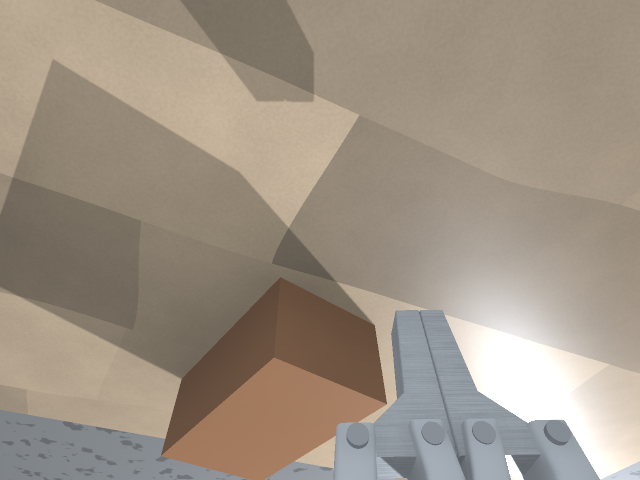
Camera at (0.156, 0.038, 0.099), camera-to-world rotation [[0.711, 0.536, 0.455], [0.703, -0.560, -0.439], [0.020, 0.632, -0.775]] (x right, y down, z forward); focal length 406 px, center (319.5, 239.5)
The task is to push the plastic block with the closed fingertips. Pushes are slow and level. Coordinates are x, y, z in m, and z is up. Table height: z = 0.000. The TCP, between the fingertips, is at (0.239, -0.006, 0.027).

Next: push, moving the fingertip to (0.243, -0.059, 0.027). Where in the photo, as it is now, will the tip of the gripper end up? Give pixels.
(294, 401)

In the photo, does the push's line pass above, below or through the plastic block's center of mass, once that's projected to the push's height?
Through it

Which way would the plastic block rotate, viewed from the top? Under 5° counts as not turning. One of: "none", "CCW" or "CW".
none

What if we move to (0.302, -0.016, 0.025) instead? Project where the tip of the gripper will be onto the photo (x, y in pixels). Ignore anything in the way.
(496, 410)

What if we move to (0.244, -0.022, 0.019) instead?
(377, 334)
